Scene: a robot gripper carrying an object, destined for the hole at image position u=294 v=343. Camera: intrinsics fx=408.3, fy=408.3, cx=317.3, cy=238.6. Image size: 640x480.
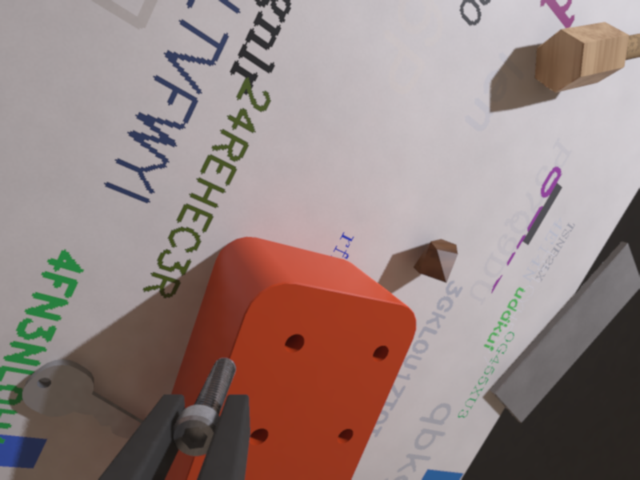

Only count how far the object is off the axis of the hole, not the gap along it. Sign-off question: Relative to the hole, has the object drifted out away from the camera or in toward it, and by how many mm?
In toward the camera, 11.4 mm
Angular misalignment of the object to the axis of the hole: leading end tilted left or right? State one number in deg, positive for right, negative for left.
19
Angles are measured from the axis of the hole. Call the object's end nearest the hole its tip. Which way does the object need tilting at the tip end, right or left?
Left
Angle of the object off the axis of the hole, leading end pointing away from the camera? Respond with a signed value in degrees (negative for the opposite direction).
17
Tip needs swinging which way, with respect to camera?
Toward the camera.
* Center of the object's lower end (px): (224, 367)
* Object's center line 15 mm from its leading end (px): (210, 401)
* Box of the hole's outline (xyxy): [284, 334, 304, 352]
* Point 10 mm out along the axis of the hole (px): (307, 362)
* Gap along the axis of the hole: 8.3 mm
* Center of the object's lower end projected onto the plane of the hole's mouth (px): (218, 350)
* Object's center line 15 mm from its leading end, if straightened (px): (238, 405)
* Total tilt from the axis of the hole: 25°
